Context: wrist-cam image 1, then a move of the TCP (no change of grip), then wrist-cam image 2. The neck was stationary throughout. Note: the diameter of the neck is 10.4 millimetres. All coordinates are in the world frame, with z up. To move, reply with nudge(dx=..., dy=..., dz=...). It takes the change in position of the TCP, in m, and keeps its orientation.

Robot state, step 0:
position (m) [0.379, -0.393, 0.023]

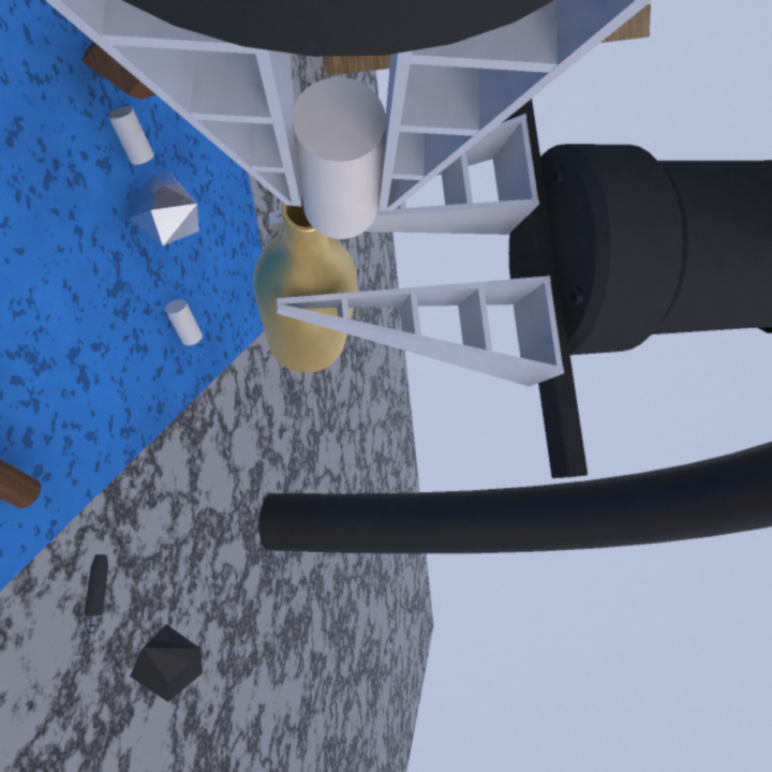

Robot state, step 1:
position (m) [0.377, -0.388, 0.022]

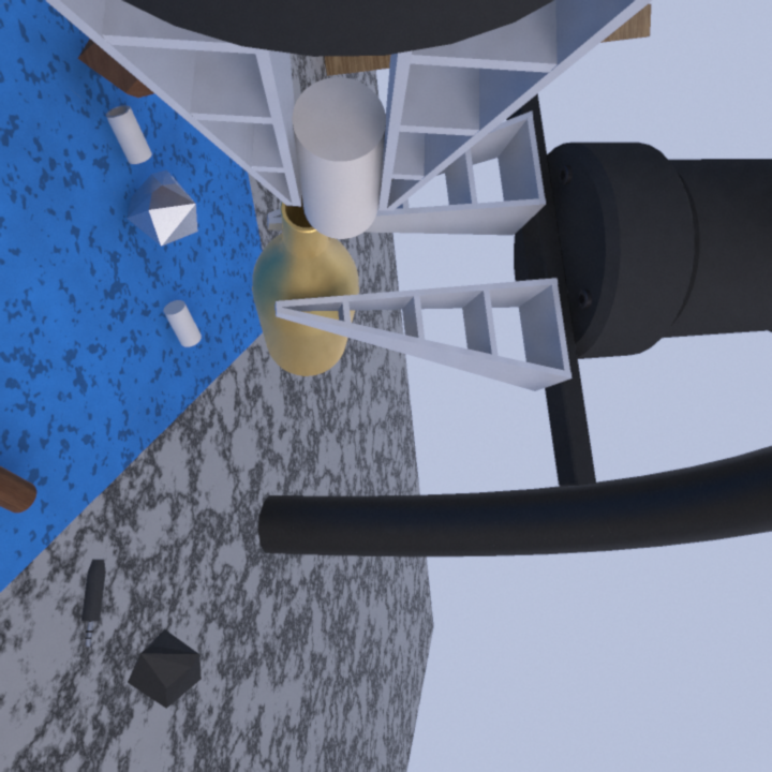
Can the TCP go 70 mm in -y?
nudge(dx=0.000, dy=-0.070, dz=0.000)
